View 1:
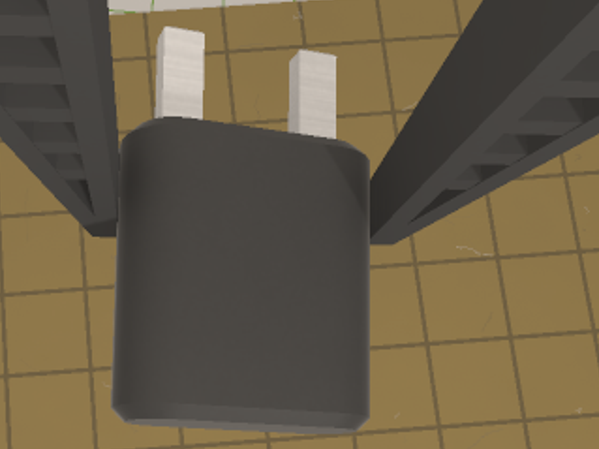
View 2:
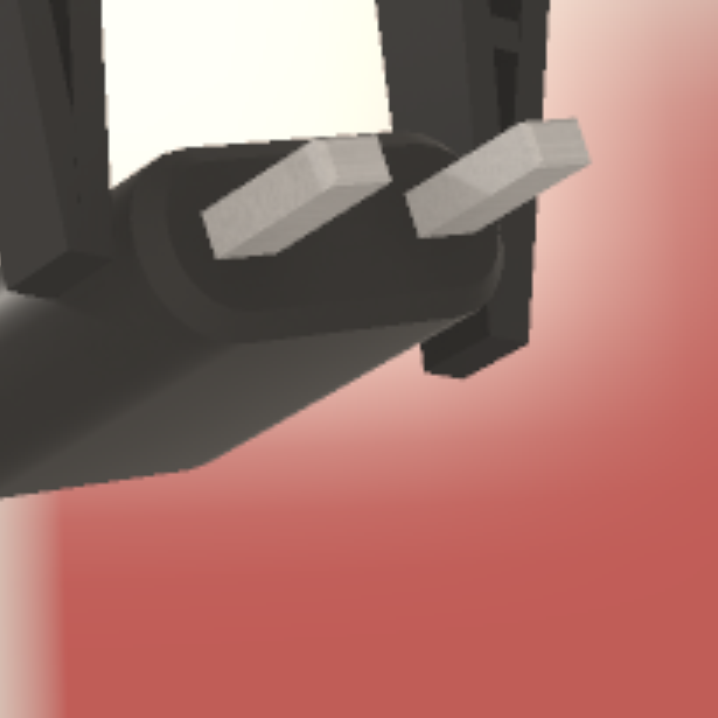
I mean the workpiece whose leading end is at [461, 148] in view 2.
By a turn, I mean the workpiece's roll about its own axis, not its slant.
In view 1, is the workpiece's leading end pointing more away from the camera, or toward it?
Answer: Away
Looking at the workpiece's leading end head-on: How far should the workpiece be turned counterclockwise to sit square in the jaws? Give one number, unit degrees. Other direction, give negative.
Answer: -15
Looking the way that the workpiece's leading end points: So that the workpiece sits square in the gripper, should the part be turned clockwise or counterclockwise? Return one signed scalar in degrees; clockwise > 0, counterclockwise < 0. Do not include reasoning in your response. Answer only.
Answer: -15
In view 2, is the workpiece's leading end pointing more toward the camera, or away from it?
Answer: Toward
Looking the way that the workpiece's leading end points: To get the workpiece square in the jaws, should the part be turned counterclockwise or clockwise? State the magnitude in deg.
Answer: 15 degrees counterclockwise
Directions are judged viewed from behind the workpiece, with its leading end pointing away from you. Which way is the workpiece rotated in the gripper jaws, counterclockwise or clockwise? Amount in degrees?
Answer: 15 degrees clockwise
